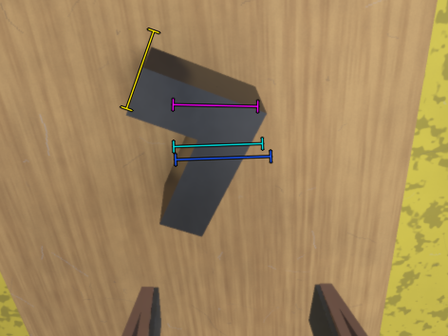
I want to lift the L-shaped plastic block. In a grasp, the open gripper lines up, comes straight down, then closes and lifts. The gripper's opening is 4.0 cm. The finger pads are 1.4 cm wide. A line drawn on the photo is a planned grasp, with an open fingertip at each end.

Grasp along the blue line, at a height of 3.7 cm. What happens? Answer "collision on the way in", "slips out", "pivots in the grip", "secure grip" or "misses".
misses
